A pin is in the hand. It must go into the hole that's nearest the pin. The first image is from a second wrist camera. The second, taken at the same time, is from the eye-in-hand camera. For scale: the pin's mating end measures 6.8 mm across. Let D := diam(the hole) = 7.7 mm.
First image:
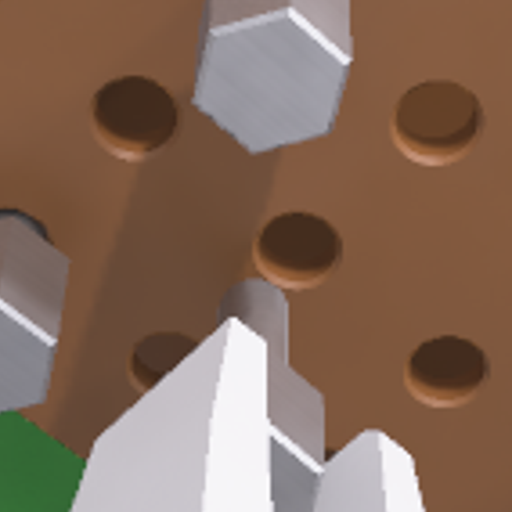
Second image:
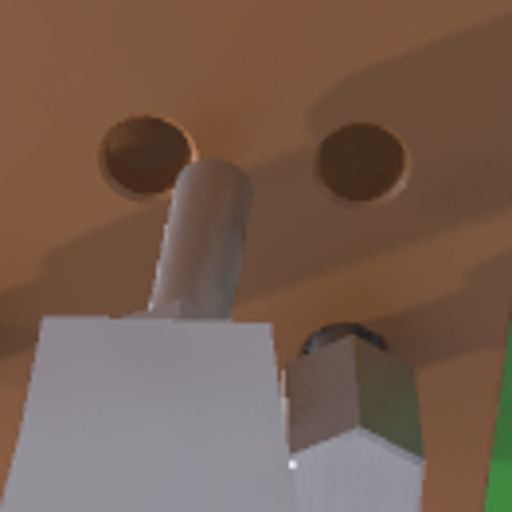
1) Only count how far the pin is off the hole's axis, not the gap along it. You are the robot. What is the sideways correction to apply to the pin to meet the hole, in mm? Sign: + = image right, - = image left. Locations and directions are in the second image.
-6.0 mm
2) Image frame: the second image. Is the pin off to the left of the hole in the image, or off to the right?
It's off to the right.
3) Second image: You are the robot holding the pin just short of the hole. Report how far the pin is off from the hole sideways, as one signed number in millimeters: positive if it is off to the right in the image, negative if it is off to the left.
+6.0 mm
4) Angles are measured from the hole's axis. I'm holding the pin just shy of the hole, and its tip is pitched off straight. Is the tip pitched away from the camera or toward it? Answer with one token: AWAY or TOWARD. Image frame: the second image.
TOWARD
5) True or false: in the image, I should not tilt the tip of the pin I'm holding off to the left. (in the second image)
False
